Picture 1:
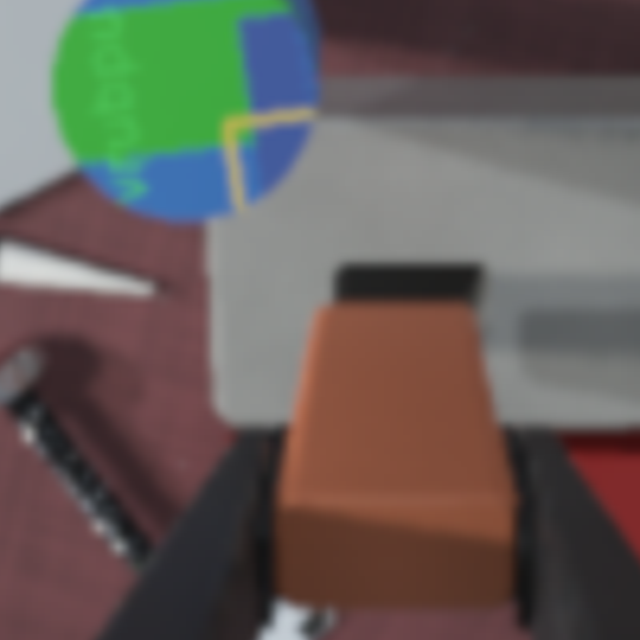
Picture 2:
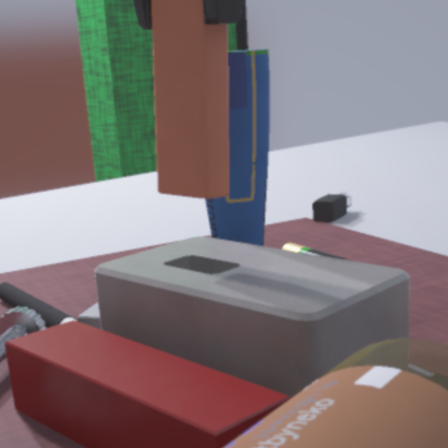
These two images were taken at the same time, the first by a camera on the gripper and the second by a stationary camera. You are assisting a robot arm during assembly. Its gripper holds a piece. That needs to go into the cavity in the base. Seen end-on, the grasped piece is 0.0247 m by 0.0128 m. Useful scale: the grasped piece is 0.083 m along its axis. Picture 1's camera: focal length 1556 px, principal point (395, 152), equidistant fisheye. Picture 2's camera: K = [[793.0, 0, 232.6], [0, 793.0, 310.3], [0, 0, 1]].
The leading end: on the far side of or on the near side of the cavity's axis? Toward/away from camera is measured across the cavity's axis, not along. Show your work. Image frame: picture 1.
Picture 1: leading end at (394, 344), cavity at (412, 304)
Picture 2: leading end at (193, 194), cavity at (201, 264)
Let g be the gap along the axis, d the offset away from picture 1's camera, and s the offset to the right in picture 1
s ≈ -3.0 mm
In picture 1 it looks 5.9 mm out along the axis: 0.31 g + 0.95 d + 0.02 s = 5.9
In picture 2 it looks 23.8 mm out along the axis: 0.97 g - 0.18 d - 0.19 s = 23.8
Solving: g = 23.7 mm, d = -1.5 mm
Answer: near side
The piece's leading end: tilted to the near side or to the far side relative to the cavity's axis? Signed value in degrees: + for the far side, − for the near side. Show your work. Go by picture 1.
If it were straight, the piece would be seen about 19° from end-on
It's seen about 15° from end-on
Its rear end leans 19 - 15 = 4° to the near side, so its leading end points to the far side
Answer: 4
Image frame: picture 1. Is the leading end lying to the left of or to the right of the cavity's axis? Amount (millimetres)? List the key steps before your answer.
Leading end at (394, 344), cavity at (412, 304)
Gap along the axis ≈ 23.8 mm
Pushed straight in, it lands at (394, 297)
Its miss has a component of 17.8 px left
Scale that way ≈ 5.98 px/mm
Offset = 17.8 / 5.98 = 3.0 mm
Answer: left, 3.0 mm
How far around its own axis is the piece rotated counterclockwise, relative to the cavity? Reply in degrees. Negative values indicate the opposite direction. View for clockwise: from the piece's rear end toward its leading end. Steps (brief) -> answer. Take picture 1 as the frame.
Across its leading end, its midline runs from (317, 344) to (471, 344)
Matched to the cavity, that would run from (317, 344) to (471, 344)
So it's rolled about 0°
Answer: 0
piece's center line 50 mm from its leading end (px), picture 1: (395, 451)
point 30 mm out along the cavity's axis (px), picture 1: (414, 366)
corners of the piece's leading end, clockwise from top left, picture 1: (317, 307), (471, 307), (471, 380), (318, 380)
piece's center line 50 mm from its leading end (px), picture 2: (189, 39)
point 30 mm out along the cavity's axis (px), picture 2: (194, 177)
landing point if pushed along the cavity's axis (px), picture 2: (198, 262)
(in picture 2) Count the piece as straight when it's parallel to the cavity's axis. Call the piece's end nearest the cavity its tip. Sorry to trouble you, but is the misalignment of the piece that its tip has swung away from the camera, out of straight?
No
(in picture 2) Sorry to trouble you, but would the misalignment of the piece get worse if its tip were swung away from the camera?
No
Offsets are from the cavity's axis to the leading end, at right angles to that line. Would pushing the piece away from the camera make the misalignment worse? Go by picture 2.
Yes
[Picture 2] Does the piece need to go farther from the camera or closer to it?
Closer to the camera, by 3.1 mm.
